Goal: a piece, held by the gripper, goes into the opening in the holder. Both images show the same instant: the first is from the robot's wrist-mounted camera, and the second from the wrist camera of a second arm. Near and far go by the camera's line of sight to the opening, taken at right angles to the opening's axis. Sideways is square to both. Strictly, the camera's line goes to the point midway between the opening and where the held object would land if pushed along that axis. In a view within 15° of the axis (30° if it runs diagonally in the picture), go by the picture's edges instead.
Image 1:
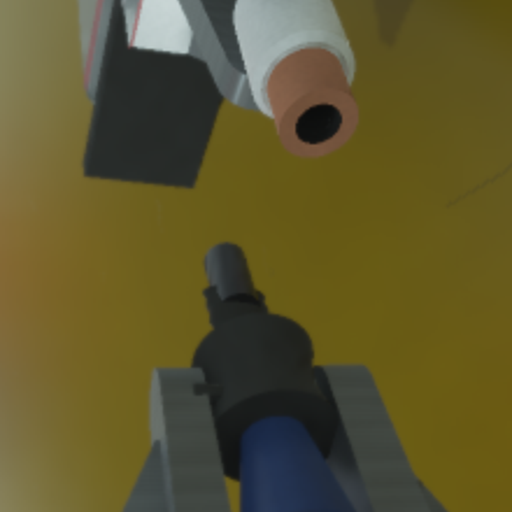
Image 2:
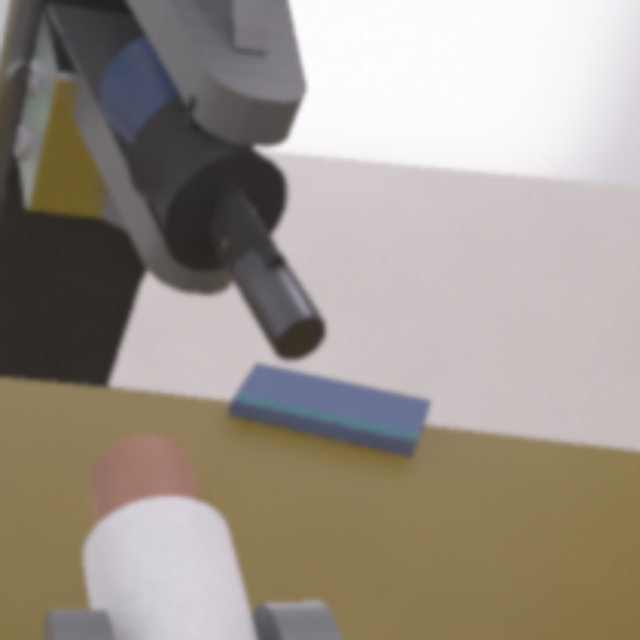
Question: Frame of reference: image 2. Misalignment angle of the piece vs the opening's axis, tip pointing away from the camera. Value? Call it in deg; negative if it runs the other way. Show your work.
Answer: Tip at (300, 339)
30 mm back along its center line: (182, 143)
If it were straight, that would be at (230, 149)
The difference has a component of 26.2 px towards the camera
At about 9.36 px/mm, that's 26.2 / 9.36 = 2.8 mm
Its tail end leans asin(2.8 / 30) = 5° that way, so its tip points away from the camera
Answer: 5
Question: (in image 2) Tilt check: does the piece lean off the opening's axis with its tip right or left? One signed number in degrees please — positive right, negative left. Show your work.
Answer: Tip at (300, 339)
30 mm back along its center line: (182, 143)
If it were straight, that would be at (230, 149)
The difference has a component of 46.1 px left
At about 10.81 px/mm, that's 46.1 / 10.81 = 4.3 mm
Its tail end leans asin(4.3 / 30) = 8° that way, so its tip points right
Answer: 8
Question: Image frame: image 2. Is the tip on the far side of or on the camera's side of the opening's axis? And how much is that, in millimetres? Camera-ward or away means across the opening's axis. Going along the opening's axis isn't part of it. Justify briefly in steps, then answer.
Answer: Image 2: tip at (300, 339), opening at (139, 473)
Image 1: tip at (224, 259), opening at (318, 124)
Let g be the gap along the axis, d the offset away from image 2's camera, and s the offset to the right in image 2
s ≈ 15.3 mm
In image 2 it looks 7.6 mm out along the axis: 0.7 g - 0.71 d + 0.08 s = 7.6
In image 1 it looks 9.6 mm out along the axis: 0.62 g + 0.67 d + 0.41 s = 9.6
Solving: g = 7.3 mm, d = -1.8 mm
Answer: camera's side, 1.8 mm
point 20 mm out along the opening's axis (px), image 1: (361, 254)
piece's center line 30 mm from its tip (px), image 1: (276, 451)
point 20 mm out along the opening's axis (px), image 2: (108, 325)
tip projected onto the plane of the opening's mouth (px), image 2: (322, 398)
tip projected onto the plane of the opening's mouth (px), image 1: (215, 215)
